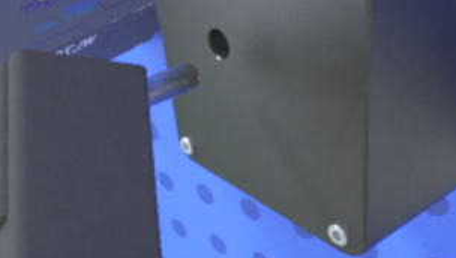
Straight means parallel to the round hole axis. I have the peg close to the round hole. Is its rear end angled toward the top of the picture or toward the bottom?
Top
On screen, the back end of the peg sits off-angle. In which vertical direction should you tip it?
Down
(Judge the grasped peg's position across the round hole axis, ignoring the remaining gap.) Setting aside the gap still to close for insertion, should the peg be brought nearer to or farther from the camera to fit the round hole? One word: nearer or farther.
farther
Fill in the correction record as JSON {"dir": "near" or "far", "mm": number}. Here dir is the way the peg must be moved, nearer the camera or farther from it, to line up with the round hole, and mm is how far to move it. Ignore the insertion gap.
{"dir": "far", "mm": 1.8}
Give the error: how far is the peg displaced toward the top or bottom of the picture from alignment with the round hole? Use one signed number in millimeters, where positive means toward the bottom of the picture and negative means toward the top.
+3.2 mm
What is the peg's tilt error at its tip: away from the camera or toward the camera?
The tip is off by 6.4° away from the camera.
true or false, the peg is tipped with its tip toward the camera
false
